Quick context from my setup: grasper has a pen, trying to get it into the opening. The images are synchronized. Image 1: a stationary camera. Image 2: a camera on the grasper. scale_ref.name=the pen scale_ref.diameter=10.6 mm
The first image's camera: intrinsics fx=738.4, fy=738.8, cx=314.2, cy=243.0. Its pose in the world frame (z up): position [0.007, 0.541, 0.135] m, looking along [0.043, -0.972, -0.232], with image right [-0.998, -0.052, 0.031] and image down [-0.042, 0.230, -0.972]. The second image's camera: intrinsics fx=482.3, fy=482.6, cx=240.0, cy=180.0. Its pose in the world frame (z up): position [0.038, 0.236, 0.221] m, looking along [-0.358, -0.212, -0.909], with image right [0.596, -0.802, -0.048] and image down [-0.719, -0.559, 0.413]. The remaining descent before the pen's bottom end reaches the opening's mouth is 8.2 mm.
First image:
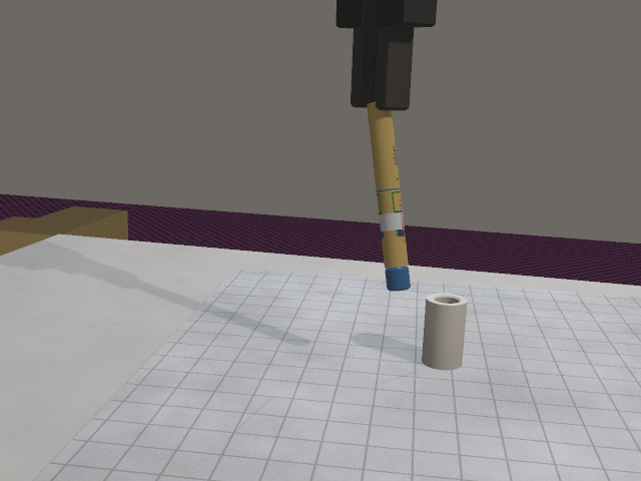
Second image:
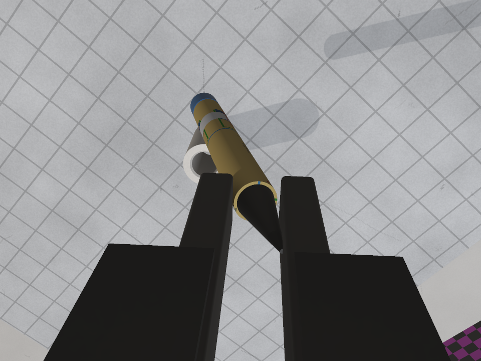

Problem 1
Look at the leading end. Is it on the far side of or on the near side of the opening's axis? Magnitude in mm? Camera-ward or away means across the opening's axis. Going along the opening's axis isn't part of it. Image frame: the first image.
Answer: Near side, 18.6 mm
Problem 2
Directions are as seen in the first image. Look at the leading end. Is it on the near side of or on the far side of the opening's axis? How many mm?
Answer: Near side, 18.6 mm
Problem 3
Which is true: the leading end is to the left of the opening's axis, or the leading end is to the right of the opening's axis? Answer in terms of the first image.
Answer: Left
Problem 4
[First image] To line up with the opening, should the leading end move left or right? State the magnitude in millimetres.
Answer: Right, 21.7 mm
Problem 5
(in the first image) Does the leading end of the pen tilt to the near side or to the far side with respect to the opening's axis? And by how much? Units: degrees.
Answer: Near side, 11°
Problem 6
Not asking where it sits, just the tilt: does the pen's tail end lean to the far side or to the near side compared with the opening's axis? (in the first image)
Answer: Far side
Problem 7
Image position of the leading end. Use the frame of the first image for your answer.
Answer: (399, 290)
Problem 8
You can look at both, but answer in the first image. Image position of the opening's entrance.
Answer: (446, 299)
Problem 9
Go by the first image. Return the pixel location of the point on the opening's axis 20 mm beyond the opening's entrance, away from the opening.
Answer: (449, 257)
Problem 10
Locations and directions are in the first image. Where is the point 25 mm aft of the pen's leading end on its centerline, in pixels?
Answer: (392, 234)
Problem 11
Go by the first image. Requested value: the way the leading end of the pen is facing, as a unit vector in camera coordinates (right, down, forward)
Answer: [0.11, 0.99, 0.01]
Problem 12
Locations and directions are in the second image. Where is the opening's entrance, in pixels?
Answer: (205, 165)
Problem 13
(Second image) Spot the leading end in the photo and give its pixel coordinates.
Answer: (203, 105)
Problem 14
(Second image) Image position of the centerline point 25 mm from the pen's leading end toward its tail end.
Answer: (214, 125)
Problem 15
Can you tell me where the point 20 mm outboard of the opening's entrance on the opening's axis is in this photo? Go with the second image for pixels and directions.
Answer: (199, 184)
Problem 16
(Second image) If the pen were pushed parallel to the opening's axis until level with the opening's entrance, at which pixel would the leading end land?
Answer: (205, 99)
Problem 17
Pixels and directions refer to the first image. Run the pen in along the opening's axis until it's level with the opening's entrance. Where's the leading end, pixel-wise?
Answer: (397, 307)
